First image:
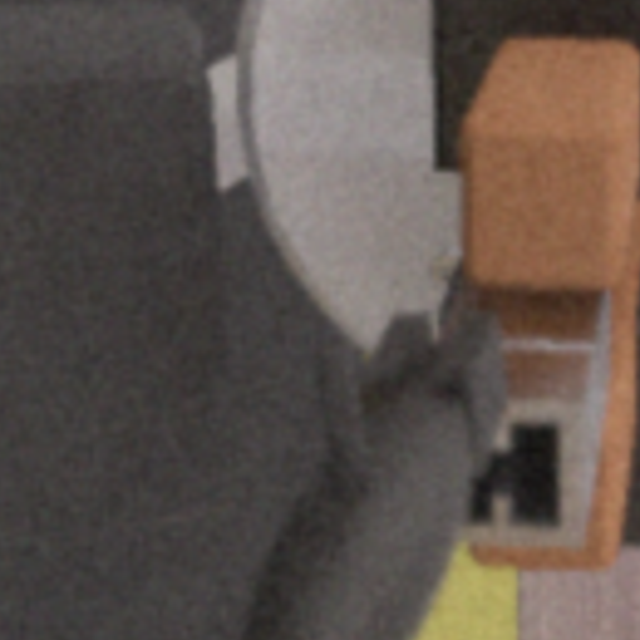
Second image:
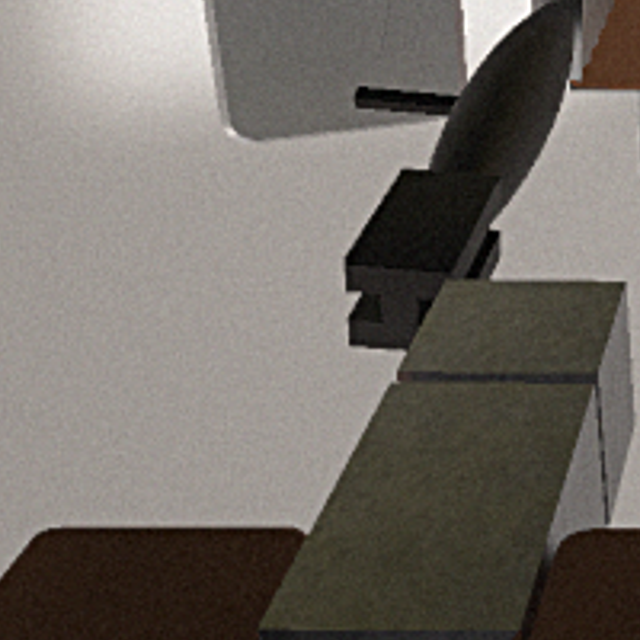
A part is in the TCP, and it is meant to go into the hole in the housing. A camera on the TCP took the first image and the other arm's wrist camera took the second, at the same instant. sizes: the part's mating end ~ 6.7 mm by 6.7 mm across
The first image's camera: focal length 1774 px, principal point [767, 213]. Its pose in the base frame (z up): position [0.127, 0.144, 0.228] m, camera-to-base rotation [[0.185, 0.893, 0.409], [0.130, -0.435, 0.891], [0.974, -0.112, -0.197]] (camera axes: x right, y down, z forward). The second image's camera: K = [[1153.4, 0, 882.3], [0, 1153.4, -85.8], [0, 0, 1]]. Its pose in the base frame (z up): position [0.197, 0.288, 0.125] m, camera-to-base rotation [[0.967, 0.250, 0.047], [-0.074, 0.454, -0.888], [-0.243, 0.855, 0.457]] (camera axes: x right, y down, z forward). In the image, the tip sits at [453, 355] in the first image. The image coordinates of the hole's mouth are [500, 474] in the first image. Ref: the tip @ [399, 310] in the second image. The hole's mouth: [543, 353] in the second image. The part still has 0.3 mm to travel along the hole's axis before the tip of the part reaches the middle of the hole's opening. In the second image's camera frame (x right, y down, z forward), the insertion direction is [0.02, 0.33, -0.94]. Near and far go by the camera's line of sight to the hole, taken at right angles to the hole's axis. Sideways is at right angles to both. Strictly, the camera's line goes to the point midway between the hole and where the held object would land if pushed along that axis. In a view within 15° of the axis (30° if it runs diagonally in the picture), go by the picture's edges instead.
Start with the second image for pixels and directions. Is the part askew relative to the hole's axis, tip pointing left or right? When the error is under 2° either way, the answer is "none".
none

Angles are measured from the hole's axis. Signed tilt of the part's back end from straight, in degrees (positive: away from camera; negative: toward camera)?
-2°
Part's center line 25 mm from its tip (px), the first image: [356, 570]
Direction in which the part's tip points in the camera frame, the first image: [0.03, -0.36, 0.93]
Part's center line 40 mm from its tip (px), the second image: [559, 16]
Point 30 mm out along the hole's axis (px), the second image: [633, 114]
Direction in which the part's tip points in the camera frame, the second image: [0.01, 0.37, -0.93]
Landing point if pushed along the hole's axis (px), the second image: [397, 313]
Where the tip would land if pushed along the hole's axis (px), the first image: [453, 353]

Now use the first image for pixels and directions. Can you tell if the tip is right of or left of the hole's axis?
Left

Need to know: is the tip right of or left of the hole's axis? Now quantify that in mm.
Left, 5.2 mm

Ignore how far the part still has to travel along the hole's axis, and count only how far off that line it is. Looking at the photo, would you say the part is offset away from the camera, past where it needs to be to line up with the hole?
No
